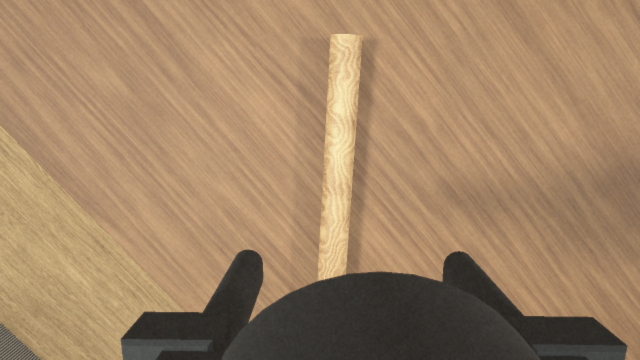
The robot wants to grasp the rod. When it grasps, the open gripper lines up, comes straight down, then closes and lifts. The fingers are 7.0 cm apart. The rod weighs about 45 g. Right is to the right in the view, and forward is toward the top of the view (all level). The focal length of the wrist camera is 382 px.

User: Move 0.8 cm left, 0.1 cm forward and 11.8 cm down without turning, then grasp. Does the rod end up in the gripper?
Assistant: No

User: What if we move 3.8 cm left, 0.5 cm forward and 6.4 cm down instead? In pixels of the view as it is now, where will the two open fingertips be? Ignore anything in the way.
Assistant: (214, 209) and (339, 210)

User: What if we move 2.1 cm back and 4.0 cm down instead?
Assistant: (277, 273) and (416, 274)
